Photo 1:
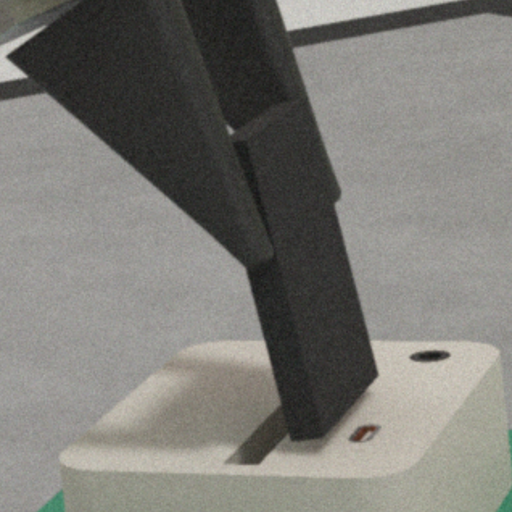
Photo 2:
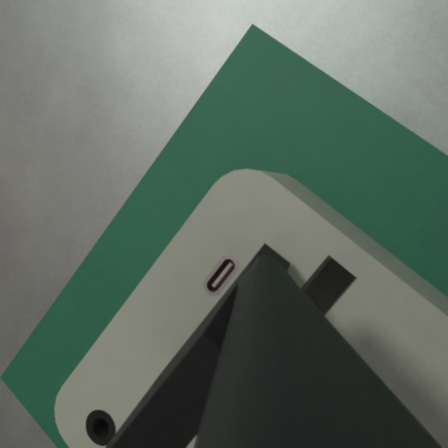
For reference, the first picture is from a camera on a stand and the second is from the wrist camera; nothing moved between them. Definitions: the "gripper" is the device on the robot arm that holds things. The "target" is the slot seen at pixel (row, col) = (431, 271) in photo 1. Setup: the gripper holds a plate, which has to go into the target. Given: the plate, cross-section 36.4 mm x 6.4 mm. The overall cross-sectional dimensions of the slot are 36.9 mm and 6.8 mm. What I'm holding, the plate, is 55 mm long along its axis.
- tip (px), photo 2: (224, 318)

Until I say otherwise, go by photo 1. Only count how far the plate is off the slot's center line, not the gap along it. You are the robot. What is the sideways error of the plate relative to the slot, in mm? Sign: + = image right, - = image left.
+12.3 mm

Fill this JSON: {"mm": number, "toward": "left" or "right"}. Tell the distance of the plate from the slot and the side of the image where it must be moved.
{"mm": 12.3, "toward": "left"}
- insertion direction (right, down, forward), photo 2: [0.42, 0.05, 0.91]

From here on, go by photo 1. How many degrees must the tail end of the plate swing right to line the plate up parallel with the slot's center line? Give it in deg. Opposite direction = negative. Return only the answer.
8

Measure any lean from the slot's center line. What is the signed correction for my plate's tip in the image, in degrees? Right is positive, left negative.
-8°
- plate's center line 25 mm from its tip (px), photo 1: (302, 277)

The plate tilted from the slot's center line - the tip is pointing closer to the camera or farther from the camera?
closer
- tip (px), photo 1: (336, 408)

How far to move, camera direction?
1.7 mm toward the camera.

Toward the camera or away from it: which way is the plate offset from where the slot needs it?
Away
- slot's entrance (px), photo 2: (285, 334)
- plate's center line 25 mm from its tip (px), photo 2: (195, 365)
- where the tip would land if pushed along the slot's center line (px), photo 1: (338, 423)
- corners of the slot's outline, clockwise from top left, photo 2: (328, 254), (357, 278), (243, 409), (219, 385)
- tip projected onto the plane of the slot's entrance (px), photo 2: (228, 316)
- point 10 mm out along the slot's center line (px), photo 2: (273, 346)
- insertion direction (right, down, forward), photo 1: [0.12, 0.99, 0.10]
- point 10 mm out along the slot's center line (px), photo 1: (266, 378)
